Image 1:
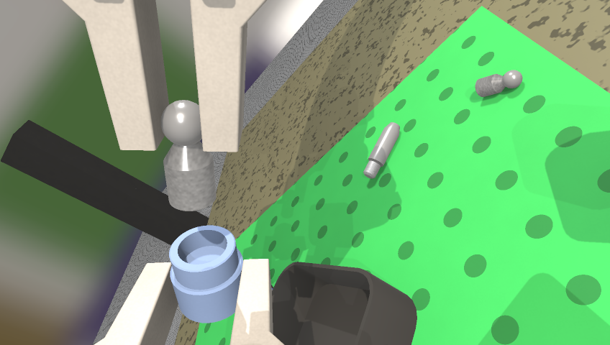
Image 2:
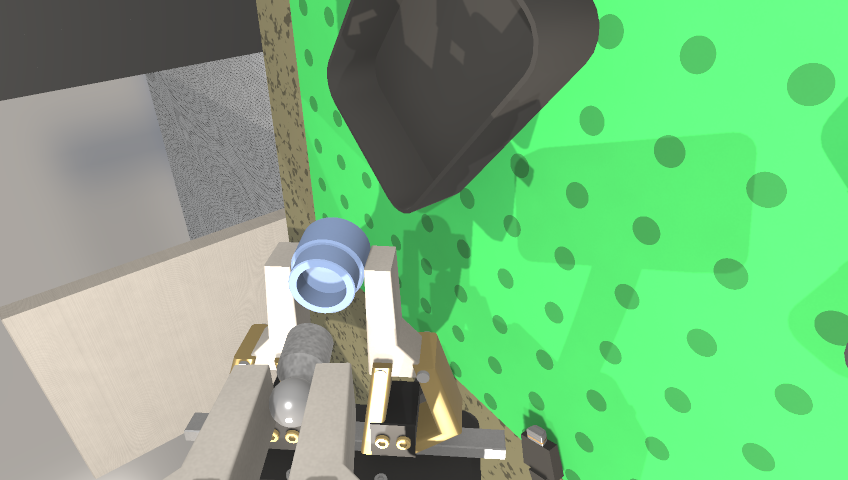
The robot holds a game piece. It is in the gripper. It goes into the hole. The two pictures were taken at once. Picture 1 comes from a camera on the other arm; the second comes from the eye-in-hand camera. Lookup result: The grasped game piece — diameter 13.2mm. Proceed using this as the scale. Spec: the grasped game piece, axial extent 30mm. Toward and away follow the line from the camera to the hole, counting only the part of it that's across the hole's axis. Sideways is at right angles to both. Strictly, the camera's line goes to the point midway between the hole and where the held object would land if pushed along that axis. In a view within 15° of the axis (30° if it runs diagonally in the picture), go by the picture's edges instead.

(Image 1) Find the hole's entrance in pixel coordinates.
(202, 246)

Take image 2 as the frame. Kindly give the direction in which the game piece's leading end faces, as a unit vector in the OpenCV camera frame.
[-0.01, -0.48, 0.88]

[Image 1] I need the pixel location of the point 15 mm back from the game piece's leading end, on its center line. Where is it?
(188, 153)

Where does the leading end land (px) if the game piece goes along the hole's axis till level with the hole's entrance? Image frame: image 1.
(205, 251)

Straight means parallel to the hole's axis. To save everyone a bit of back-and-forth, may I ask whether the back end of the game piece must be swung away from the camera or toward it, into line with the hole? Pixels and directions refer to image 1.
Toward

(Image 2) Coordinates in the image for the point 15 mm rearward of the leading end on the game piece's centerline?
(300, 377)

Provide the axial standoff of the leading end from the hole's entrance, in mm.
21 mm

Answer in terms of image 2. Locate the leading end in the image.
(310, 340)

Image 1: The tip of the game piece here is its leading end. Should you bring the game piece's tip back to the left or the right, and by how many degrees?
The right, 5.3°

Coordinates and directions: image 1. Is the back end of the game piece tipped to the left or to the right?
right

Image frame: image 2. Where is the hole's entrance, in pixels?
(321, 287)

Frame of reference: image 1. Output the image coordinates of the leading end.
(193, 199)

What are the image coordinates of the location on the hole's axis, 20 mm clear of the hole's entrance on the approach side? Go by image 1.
(191, 197)

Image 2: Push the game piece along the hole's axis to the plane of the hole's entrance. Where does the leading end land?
(326, 294)

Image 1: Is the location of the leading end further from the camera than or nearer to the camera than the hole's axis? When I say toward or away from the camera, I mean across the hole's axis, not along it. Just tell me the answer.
Nearer

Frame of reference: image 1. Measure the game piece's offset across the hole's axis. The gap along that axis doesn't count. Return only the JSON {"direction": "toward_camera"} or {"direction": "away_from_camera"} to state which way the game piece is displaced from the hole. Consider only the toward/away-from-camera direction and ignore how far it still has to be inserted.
{"direction": "toward_camera"}

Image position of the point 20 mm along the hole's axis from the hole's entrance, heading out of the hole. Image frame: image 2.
(306, 330)

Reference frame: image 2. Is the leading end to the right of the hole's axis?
Yes

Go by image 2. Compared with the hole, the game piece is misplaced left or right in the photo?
Right
